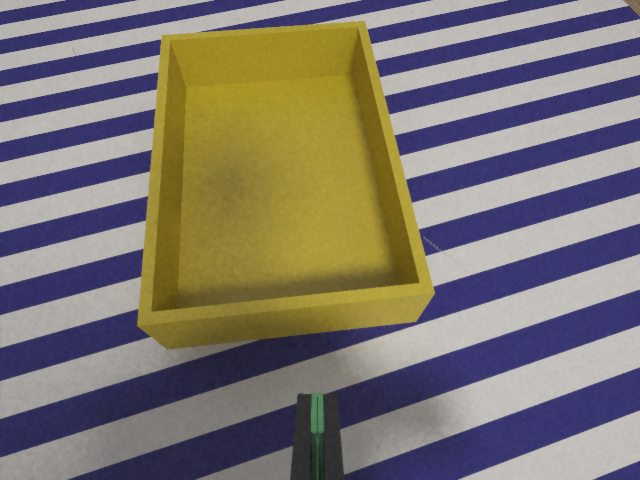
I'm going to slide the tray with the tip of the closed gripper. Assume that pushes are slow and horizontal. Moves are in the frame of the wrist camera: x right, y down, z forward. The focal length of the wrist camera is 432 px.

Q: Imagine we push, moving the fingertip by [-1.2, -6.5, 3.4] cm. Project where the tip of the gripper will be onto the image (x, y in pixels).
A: [285, 211]

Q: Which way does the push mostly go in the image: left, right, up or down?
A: up

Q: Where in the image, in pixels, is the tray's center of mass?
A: [278, 173]

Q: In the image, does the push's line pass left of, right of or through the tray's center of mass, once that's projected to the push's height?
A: Through it

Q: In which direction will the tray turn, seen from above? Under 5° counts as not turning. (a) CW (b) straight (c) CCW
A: b
